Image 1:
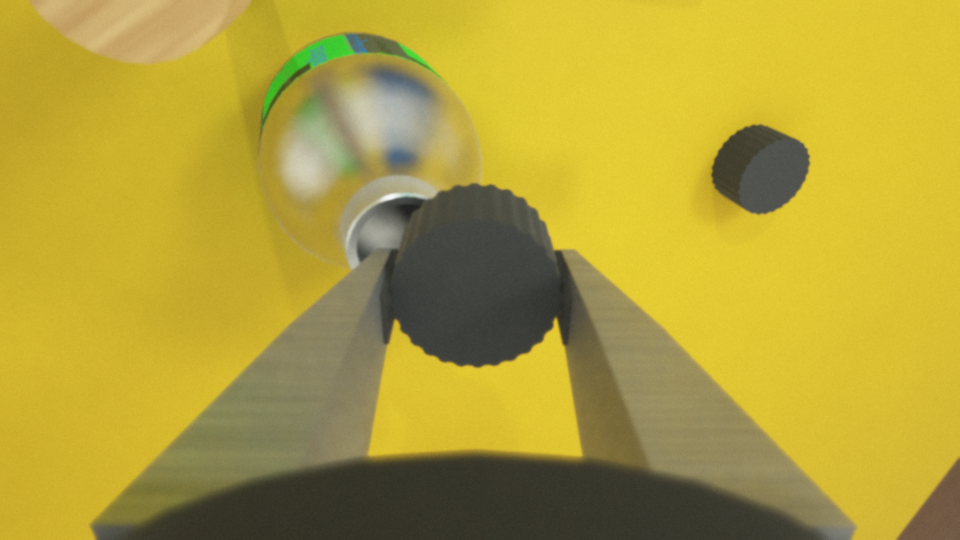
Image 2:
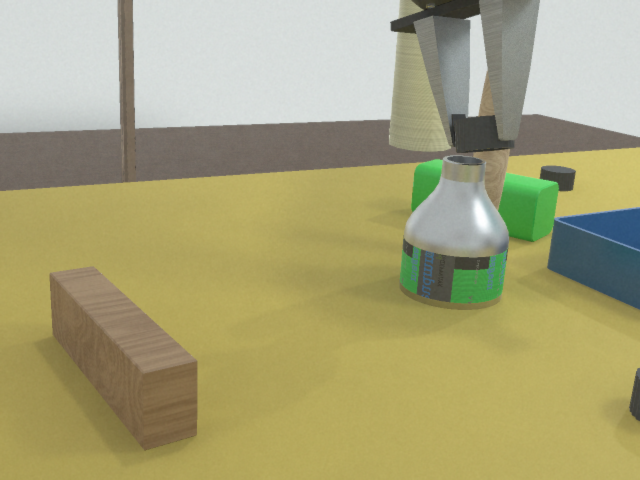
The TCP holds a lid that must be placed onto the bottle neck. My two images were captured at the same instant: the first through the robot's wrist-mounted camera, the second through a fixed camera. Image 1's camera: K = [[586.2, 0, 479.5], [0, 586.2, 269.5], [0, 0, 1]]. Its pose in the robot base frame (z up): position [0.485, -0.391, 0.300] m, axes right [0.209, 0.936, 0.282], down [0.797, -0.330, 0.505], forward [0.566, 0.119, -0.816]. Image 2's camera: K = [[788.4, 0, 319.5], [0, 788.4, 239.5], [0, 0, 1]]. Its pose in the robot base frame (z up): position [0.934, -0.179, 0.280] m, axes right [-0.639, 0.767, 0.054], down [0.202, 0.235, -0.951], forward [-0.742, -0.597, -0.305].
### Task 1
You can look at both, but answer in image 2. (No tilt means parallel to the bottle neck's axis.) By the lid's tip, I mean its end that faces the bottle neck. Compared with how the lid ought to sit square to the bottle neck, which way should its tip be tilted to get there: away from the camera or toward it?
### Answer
Away from the camera
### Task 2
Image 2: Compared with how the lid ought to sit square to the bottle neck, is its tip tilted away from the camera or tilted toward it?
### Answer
Toward it
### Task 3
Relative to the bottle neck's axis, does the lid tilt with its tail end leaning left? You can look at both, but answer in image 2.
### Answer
Yes
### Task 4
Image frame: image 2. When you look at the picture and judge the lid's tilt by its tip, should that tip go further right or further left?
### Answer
The tip should go further left.
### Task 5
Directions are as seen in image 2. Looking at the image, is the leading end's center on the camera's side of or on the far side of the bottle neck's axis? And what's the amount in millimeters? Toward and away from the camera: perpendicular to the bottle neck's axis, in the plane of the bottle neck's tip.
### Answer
Camera's side, 9 mm
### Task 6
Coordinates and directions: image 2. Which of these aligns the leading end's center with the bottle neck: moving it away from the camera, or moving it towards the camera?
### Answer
Away
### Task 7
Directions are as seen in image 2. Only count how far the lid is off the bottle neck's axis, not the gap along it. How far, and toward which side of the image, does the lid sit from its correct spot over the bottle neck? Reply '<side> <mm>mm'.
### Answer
right 10mm
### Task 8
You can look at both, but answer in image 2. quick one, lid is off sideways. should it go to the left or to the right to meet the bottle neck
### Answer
to the left
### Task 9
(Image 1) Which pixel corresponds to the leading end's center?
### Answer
(476, 255)
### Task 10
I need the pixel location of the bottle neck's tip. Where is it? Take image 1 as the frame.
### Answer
(403, 246)
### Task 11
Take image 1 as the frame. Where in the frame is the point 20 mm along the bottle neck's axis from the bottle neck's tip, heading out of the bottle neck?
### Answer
(423, 298)
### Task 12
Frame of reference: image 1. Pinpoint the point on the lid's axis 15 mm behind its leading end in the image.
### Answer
(476, 292)
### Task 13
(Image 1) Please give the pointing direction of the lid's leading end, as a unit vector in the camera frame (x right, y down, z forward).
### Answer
[0.00, -0.47, 0.88]
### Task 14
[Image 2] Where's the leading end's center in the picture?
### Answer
(485, 150)
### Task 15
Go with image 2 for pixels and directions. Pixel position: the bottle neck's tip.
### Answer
(464, 159)
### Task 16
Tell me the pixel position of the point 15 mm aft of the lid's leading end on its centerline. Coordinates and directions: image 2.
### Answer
(483, 122)
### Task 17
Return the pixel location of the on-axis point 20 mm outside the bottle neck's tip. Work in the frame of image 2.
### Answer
(468, 124)
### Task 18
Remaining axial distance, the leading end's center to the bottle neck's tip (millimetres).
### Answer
8 mm
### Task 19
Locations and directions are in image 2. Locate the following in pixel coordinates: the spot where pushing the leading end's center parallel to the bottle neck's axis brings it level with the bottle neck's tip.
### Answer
(483, 164)
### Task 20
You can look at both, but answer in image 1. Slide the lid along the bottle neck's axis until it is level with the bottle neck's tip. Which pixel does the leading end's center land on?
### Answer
(466, 237)
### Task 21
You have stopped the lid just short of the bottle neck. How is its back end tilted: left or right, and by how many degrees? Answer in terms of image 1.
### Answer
Left, 14°
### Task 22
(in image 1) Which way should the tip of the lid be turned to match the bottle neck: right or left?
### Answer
Left
